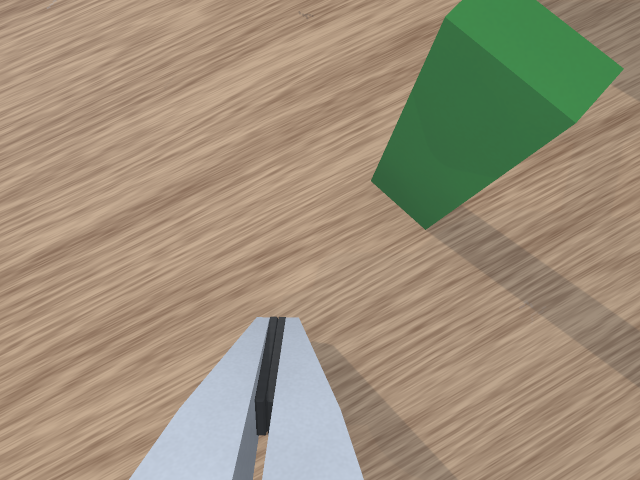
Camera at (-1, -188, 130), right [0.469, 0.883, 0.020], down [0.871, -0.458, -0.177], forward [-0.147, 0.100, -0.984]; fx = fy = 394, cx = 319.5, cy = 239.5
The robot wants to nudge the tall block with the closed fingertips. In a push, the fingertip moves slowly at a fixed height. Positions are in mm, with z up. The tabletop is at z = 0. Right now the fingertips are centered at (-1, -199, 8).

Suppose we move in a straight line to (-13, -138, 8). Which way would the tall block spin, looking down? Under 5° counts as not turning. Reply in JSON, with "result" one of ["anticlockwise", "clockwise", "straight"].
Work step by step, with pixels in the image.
The push goes from (278, 331) to (432, 205).
In the image, it goes mostly right.
The center of mass is at (447, 147). Projected to the push's height, it's at (415, 186).
The push's line passes below the center of mass.
Pushing right, below the center of mass, turns it counterclockwise.
Answer: {"result": "anticlockwise"}

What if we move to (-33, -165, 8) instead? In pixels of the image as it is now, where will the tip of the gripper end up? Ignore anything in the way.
(327, 189)

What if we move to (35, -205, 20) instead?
(319, 469)

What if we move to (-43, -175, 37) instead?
(276, 136)

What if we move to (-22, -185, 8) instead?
(287, 247)
